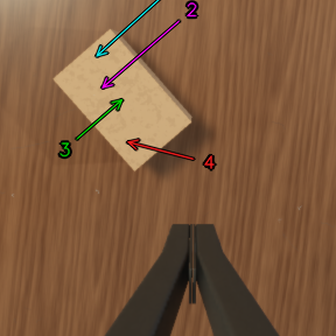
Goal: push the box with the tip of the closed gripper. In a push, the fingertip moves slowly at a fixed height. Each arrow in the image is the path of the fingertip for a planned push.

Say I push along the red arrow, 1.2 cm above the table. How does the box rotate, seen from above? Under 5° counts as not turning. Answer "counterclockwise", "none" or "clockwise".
clockwise

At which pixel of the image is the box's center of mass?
(125, 98)

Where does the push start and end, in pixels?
From (193, 159) to (128, 142)
